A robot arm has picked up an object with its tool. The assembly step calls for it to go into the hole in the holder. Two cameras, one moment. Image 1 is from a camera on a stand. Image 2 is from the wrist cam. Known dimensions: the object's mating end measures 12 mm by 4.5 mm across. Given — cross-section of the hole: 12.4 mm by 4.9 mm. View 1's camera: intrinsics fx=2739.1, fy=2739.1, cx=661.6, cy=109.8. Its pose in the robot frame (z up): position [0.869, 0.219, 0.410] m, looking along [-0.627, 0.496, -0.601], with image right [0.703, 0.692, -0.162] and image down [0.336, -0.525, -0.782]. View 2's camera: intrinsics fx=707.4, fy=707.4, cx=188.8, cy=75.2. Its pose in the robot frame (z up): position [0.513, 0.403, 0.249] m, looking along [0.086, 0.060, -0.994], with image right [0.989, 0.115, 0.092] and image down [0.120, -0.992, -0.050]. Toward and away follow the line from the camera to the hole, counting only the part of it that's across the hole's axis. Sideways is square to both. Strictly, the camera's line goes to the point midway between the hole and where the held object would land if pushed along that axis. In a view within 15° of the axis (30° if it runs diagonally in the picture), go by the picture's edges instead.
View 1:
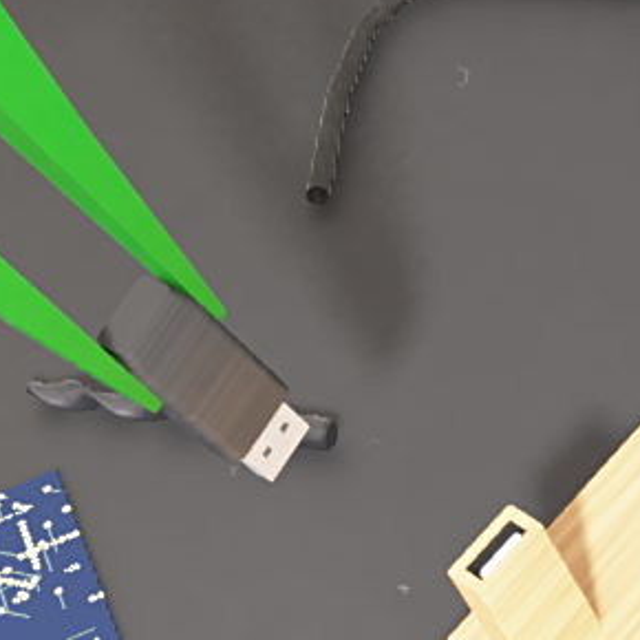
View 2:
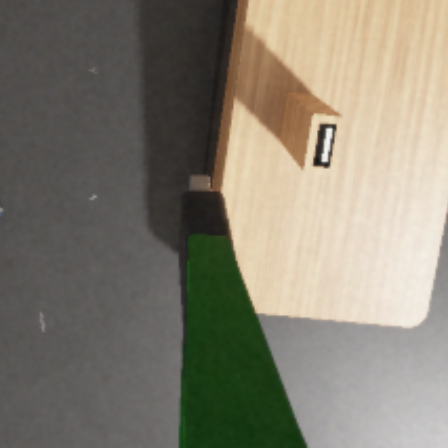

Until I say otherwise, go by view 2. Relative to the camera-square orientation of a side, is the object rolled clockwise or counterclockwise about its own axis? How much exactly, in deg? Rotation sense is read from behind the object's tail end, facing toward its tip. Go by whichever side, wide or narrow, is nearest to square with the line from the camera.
Clockwise, 10°
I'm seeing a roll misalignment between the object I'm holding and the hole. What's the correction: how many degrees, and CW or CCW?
5° CW
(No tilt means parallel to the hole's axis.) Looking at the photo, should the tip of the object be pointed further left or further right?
It should be pointed further left.
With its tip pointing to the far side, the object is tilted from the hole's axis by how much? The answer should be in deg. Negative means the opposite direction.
-7
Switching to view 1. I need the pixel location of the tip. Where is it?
(283, 449)
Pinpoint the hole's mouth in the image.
(495, 549)
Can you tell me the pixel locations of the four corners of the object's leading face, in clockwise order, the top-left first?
(293, 417), (310, 426), (272, 482), (255, 473)
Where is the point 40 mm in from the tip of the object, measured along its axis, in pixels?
(164, 342)
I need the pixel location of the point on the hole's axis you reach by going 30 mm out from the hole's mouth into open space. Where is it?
(435, 453)
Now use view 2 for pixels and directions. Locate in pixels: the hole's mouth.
(324, 145)
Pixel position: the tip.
(197, 197)
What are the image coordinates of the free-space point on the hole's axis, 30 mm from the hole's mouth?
(357, 178)
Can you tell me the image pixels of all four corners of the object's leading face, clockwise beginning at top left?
(190, 174), (208, 175), (205, 220), (187, 219)
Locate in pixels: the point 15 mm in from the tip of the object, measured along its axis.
(201, 229)
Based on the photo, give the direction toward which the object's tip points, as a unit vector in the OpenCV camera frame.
[-0.05, -0.31, 0.95]
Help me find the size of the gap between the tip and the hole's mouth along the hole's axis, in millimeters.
21 mm
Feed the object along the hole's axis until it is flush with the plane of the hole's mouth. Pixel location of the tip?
(191, 173)
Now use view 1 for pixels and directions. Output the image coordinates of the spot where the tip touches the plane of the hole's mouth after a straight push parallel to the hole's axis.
(327, 513)
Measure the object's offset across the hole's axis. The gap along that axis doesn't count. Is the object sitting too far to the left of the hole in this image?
Yes
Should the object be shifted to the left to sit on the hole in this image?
No
